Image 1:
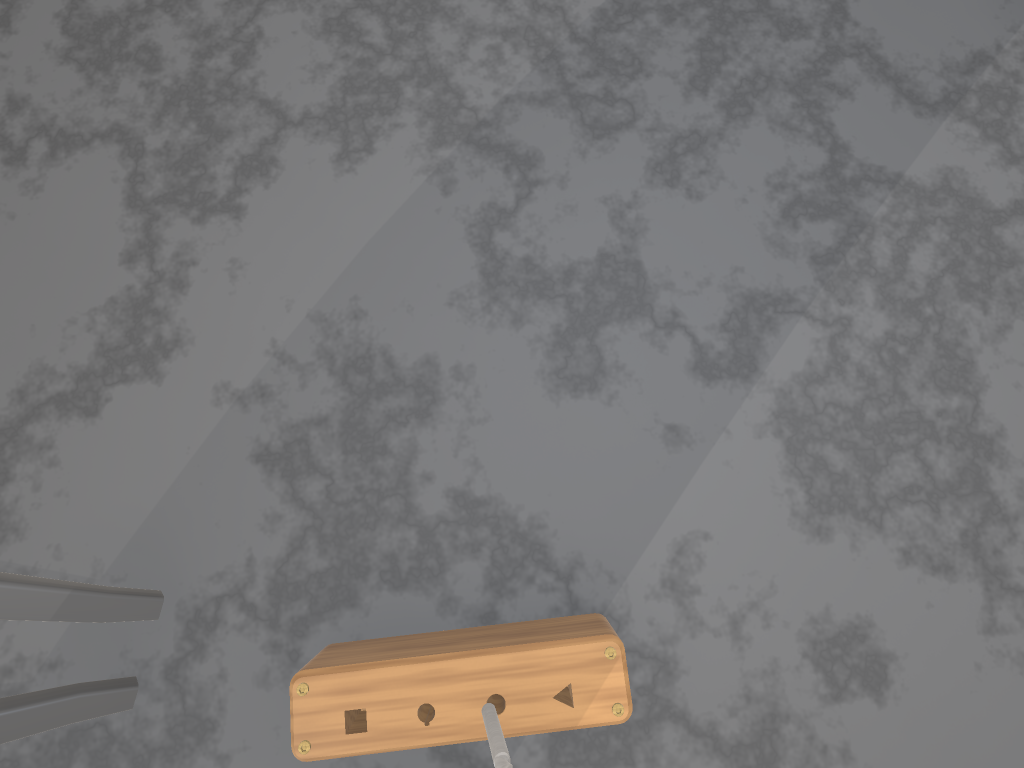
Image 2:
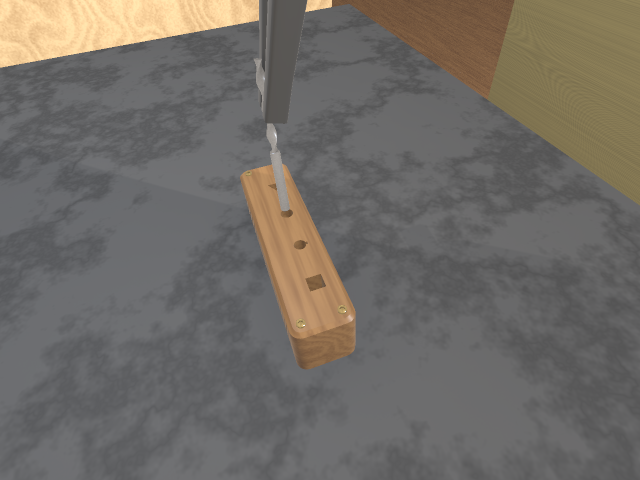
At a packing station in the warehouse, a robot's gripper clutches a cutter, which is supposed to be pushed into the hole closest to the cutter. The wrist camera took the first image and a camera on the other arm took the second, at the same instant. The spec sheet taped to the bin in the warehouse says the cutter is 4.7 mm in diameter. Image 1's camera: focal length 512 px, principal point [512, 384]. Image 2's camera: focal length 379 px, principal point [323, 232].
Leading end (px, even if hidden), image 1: [488, 710]
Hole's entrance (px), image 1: [496, 704]
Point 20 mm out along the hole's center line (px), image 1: [494, 733]
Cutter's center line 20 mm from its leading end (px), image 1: [496, 739]
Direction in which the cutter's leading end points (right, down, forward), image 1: [-0.16, 0.18, 0.97]
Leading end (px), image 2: [285, 209]
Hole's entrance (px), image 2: [286, 213]
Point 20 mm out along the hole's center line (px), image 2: [281, 183]
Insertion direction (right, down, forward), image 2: [0.06, 0.69, 0.72]
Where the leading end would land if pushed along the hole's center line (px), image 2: [286, 216]
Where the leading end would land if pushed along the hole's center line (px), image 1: [489, 703]

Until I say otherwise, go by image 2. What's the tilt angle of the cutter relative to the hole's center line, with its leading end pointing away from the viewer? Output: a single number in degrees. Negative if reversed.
-9

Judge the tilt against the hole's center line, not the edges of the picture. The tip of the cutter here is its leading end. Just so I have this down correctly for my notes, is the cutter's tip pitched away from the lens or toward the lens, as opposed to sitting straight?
Toward

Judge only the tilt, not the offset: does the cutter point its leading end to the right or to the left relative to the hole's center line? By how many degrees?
0°

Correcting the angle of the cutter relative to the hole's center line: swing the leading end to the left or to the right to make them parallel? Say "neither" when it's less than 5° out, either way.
neither

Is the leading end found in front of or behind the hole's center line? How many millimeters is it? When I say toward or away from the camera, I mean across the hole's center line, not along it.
2.5 mm in front

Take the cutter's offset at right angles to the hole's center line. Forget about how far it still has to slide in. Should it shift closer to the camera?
No
